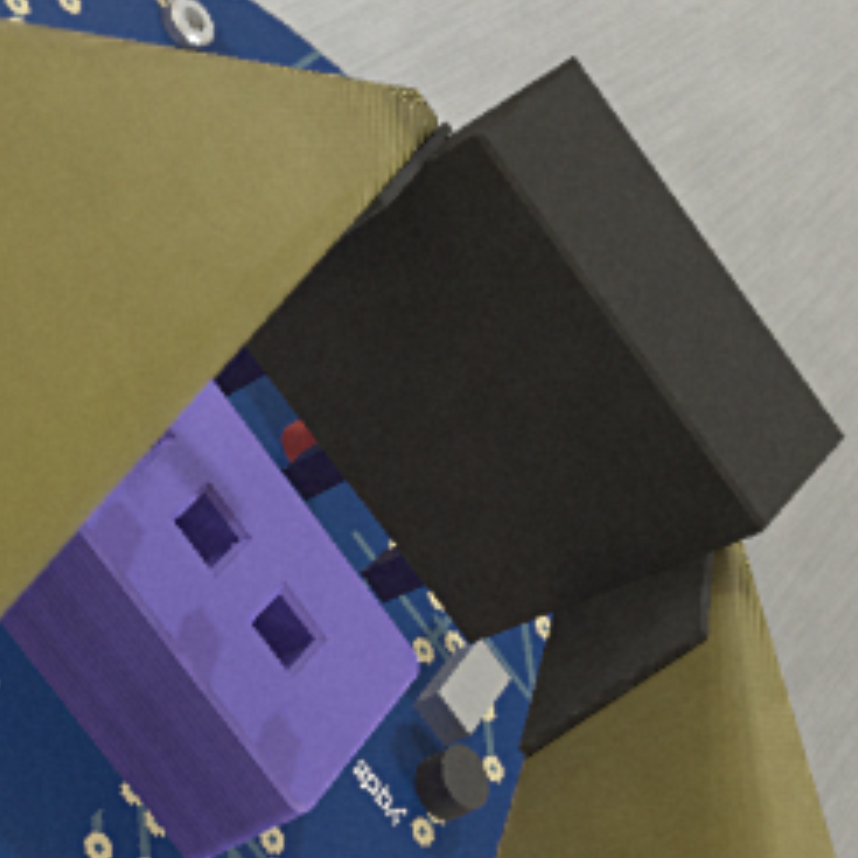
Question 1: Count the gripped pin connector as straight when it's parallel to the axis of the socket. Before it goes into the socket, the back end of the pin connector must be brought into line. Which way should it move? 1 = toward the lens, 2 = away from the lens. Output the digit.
2

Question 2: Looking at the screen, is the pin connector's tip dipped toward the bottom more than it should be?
No

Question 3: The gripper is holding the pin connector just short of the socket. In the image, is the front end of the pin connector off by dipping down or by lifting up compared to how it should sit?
up

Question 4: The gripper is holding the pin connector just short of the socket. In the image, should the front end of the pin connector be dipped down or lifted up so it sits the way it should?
down

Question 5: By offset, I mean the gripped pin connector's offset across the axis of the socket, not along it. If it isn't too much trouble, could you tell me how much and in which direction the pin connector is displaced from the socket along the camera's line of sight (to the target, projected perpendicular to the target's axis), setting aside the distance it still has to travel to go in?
1.5 mm away from the camera
